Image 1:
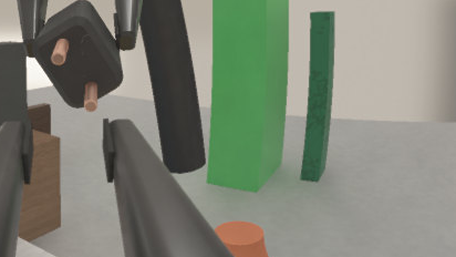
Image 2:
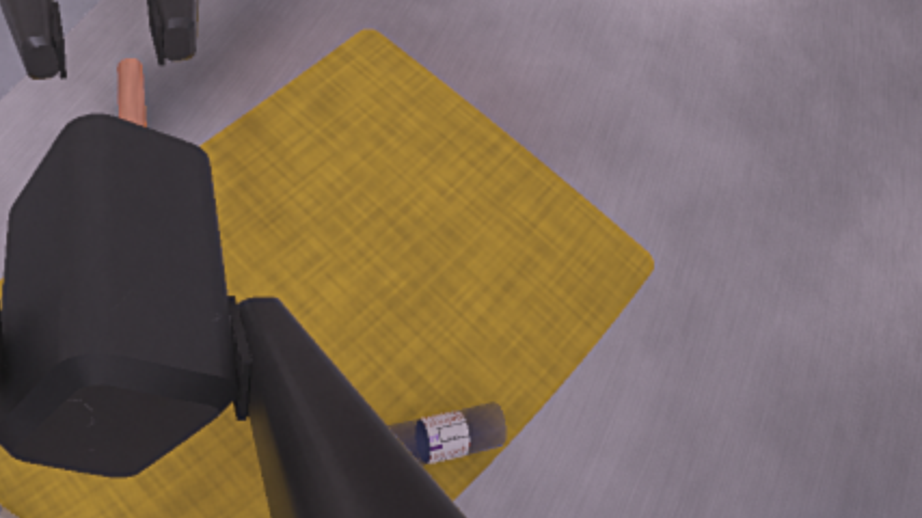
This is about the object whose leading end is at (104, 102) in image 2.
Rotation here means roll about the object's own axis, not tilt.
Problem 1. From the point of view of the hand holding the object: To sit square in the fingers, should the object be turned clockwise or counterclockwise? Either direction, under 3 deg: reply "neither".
counterclockwise
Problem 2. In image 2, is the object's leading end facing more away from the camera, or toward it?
away
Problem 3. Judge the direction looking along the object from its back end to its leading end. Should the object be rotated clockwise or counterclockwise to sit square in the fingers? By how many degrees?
counterclockwise, 27.5 deg
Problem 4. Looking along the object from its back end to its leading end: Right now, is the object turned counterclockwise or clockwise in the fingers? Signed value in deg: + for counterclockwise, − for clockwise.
-27.5
